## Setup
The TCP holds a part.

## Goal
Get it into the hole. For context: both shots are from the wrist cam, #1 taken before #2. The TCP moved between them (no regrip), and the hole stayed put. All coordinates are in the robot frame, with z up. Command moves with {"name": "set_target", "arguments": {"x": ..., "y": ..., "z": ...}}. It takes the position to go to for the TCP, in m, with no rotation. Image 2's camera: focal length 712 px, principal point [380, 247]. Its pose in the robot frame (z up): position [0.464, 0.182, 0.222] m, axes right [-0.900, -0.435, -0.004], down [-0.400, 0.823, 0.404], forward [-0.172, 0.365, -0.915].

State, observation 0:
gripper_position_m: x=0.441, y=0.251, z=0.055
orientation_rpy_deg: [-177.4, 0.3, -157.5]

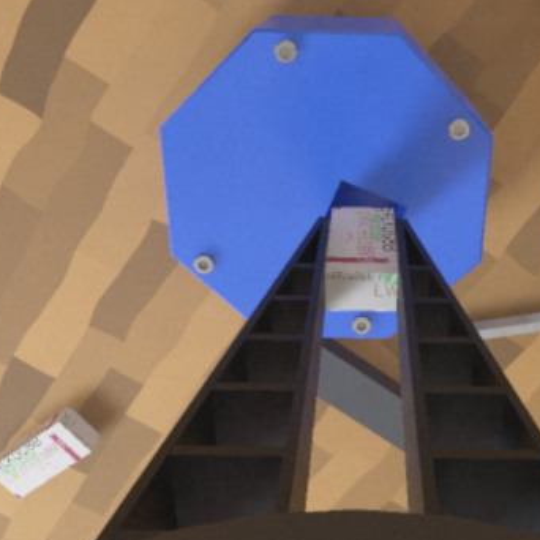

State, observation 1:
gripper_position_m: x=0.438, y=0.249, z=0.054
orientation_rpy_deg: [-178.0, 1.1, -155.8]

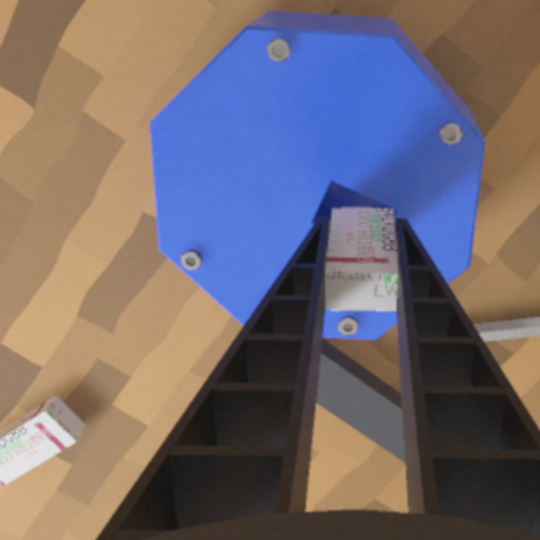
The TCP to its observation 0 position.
{"name": "set_target", "arguments": {"x": 0.441, "y": 0.251, "z": 0.055}}

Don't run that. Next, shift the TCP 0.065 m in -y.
{"name": "set_target", "arguments": {"x": 0.438, "y": 0.184, "z": 0.054}}
